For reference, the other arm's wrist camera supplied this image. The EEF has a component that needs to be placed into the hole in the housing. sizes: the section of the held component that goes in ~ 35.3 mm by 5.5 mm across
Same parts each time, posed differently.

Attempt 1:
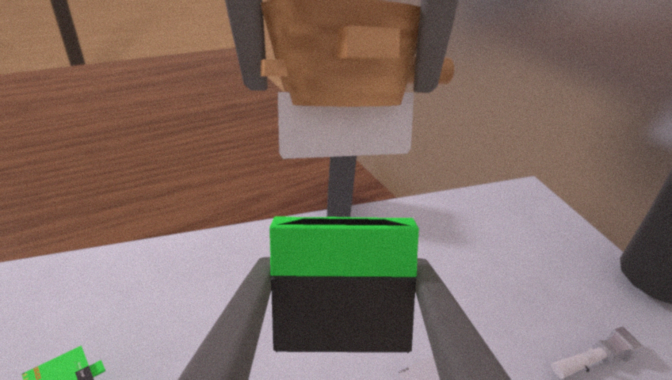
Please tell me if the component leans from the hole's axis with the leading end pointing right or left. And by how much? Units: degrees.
0.0°

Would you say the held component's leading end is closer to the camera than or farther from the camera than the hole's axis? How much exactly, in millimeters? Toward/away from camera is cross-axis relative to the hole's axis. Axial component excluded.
Farther, 0.1 mm

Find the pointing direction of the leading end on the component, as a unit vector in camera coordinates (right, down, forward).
[-0.01, 0.97, 0.24]

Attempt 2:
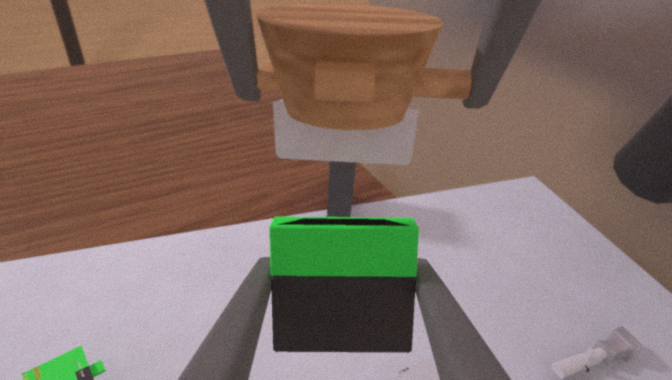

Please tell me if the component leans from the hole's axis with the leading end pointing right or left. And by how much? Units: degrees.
Left, 1.5°

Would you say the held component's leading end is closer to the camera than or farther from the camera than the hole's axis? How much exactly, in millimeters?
Farther, 2.3 mm

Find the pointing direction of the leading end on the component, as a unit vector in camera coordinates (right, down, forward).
[-0.03, 0.83, 0.56]

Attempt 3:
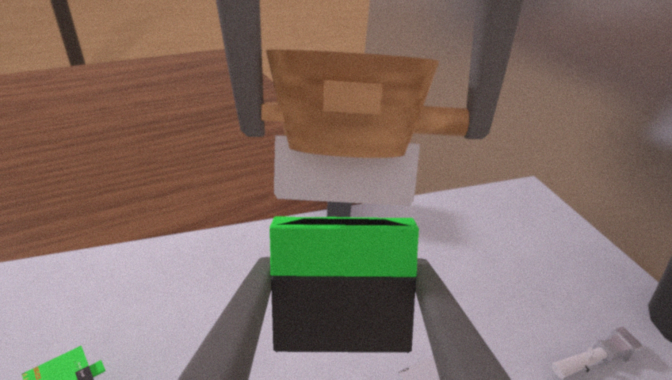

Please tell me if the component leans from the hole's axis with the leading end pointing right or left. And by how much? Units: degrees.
Left, 2.7°

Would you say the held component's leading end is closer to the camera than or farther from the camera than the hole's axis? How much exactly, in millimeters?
Closer, 4.1 mm

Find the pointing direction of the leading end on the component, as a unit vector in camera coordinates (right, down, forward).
[-0.06, 0.97, 0.24]

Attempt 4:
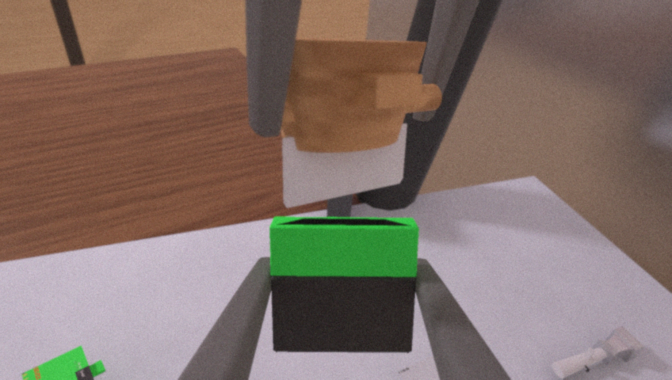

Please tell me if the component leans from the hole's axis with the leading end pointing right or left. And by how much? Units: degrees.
Left, 0.9°

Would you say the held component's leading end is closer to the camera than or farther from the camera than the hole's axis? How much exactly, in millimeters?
Closer, 8.1 mm

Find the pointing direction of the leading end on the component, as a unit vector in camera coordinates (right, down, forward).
[-0.03, 0.94, 0.33]

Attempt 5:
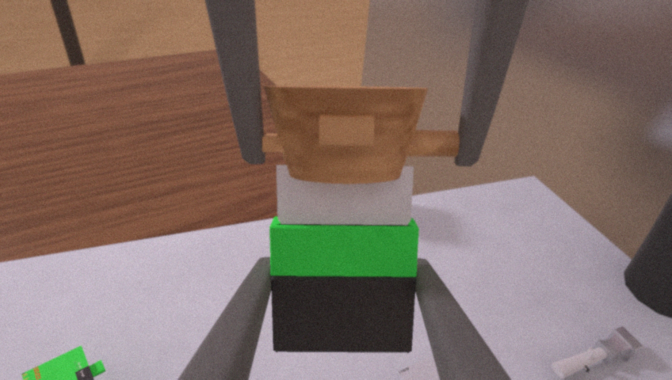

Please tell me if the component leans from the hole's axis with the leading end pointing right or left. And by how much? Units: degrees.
0.0°

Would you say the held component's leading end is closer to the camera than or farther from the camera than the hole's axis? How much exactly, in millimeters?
0.0 mm

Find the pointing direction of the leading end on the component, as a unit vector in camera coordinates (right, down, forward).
[-0.01, 0.97, 0.24]

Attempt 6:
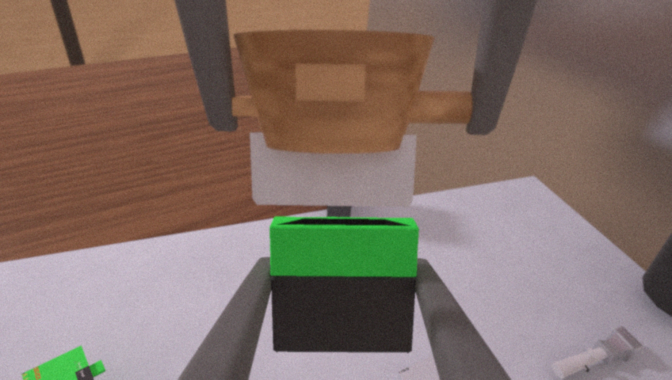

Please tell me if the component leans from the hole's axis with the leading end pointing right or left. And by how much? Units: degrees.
0.0°

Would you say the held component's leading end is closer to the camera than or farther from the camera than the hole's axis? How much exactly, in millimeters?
Closer, 17.5 mm

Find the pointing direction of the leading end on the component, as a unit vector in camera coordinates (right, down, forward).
[-0.01, 0.97, 0.24]

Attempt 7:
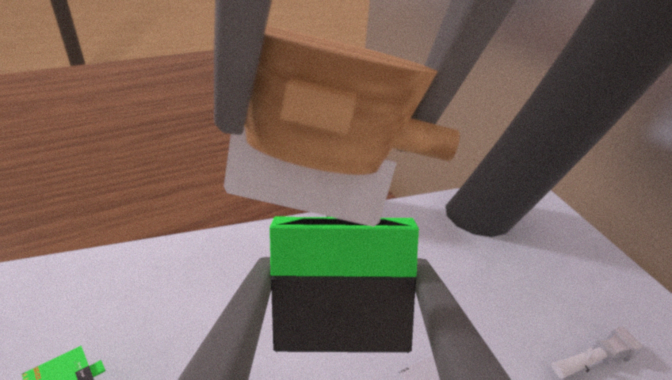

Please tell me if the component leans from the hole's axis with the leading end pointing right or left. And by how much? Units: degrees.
Left, 11.9°

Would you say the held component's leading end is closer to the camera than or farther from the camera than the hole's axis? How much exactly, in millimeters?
Closer, 16.4 mm

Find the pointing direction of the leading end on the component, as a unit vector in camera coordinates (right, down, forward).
[-0.22, 0.90, 0.37]

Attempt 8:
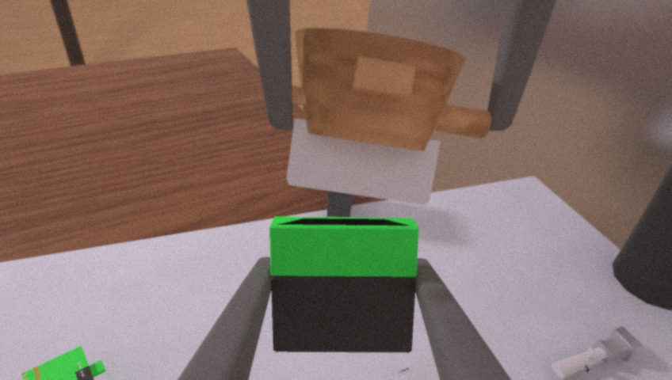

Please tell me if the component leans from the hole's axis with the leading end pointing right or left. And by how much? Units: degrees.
Left, 7.9°

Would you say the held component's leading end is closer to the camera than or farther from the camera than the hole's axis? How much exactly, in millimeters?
Closer, 7.7 mm

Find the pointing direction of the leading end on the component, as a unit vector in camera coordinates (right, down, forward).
[-0.15, 0.98, 0.12]
